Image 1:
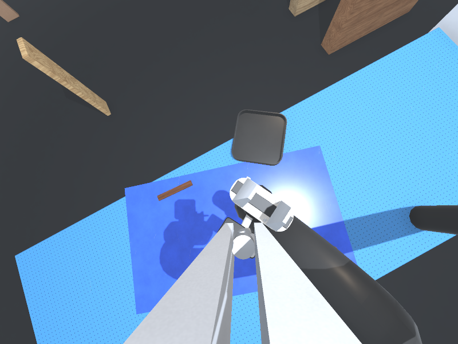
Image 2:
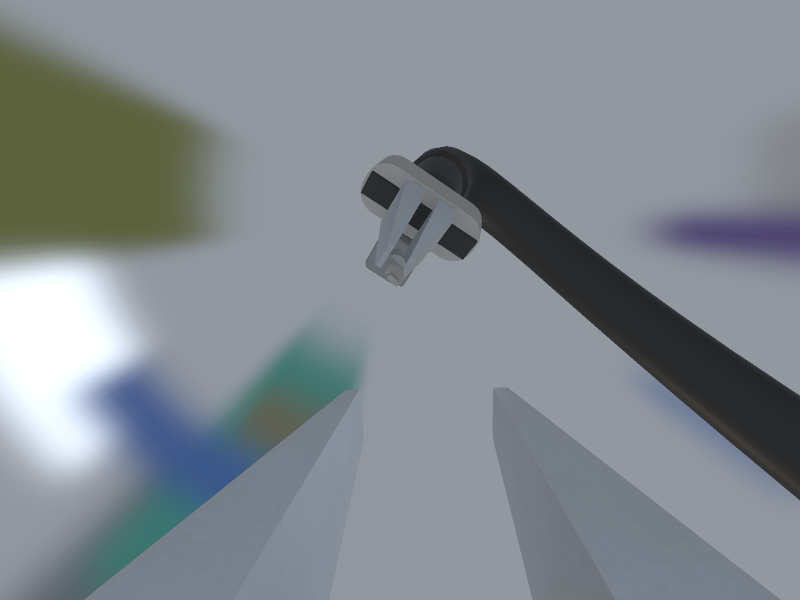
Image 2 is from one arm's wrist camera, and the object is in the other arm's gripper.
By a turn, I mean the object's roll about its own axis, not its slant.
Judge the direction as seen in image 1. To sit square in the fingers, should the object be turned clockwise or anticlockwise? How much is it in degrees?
Clockwise, 10°
